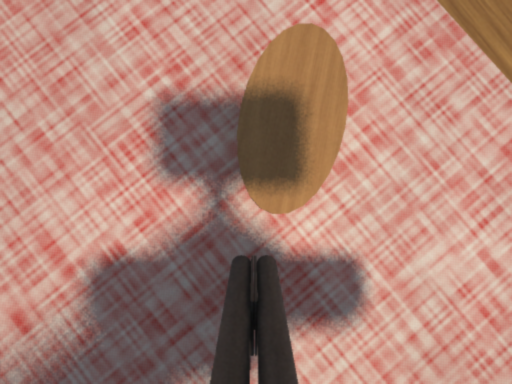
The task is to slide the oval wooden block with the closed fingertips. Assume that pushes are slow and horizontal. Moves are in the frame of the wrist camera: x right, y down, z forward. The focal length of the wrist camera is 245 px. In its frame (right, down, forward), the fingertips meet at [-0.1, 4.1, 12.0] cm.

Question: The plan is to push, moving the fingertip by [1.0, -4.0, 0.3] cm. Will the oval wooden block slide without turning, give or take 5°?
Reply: Yes
